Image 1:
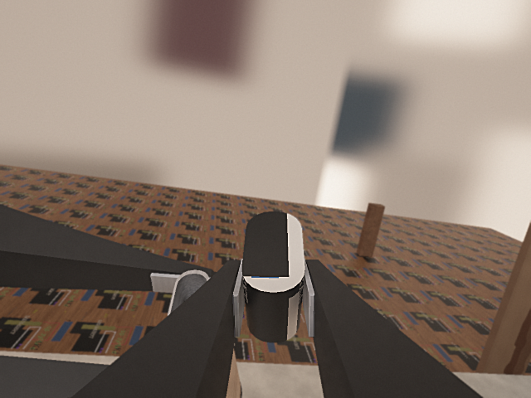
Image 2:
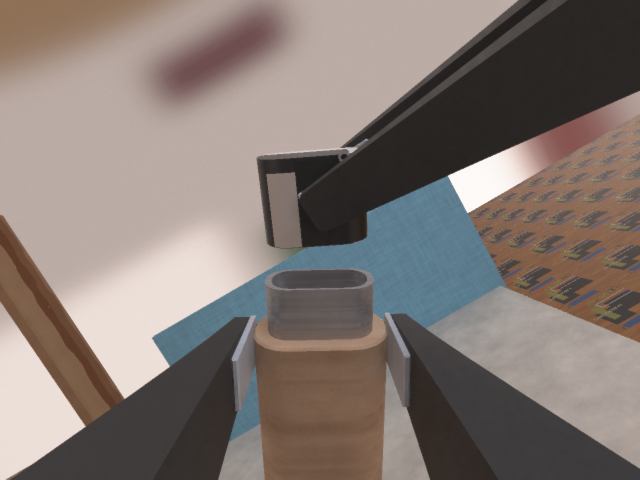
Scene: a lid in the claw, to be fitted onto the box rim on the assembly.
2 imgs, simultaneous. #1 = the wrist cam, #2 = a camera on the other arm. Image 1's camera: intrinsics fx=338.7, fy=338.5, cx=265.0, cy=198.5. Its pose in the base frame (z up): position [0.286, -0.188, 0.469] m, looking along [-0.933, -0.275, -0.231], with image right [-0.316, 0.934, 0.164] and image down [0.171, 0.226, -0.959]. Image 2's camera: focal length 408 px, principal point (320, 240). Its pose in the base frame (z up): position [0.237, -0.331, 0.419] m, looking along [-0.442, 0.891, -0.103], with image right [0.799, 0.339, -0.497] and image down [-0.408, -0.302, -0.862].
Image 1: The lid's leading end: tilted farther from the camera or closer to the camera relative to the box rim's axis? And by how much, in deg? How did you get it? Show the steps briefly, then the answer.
If it were straight, the lid would be seen about 31° from end-on
It's seen about 34° from end-on
Its rear end leans 34 - 31 = 3° farther from the camera, so its leading end points closer to the camera
Answer: 3° closer
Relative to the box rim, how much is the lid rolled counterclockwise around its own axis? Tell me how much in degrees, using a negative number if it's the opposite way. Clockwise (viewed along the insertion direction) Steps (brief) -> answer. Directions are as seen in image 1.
Across its leading end, its midline runs from (248, 298) to (299, 299)
Matched to the box rim, that would run from (248, 299) to (299, 299)
So it's rolled about 1° clockwise
Answer: -1
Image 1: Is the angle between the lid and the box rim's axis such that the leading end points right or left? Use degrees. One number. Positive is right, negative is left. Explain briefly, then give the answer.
Leading end at (273, 299)
20 mm back along its center line: (273, 262)
If it were straight, that would be at (273, 265)
The difference has a component of 1.0 px right
At about 3.06 px/mm, that's 1.0 / 3.06 = 0.3 mm
Its rear end leans asin(0.3 / 20) = 1° that way, so its leading end points left
Answer: -1
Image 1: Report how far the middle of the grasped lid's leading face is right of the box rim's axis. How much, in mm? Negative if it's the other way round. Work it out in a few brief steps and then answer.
Leading end at (273, 299), box rim at (188, 302)
Gap along the axis ≈ 1.1 mm
Pushed straight on, it lands at (273, 300)
Its miss has a component of 84.1 px right
Scale that way ≈ 2.77 px/mm
Offset = 84.1 / 2.77 = 30.4 mm
Answer: 30.4
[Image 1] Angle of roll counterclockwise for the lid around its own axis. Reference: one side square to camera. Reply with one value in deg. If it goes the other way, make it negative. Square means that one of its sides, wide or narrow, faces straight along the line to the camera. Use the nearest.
-1
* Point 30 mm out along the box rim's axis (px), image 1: (171, 249)
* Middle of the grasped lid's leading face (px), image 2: (317, 237)
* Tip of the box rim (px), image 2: (319, 278)
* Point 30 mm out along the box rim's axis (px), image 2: (316, 162)
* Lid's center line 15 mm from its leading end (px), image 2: (313, 193)
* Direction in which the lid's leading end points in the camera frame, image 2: [0.08, 0.95, 0.31]
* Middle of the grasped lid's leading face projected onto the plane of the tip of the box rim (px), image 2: (317, 240)
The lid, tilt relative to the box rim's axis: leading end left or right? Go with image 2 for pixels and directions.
Right
